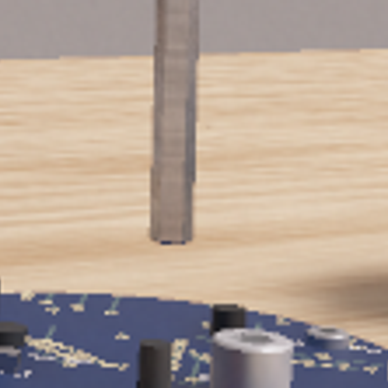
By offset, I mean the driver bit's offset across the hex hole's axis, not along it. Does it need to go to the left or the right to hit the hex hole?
right
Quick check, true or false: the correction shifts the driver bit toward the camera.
True
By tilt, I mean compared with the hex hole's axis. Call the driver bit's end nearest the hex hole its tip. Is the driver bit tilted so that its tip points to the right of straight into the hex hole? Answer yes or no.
yes
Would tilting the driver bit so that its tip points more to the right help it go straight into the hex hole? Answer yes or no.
no
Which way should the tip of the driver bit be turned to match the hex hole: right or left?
Left
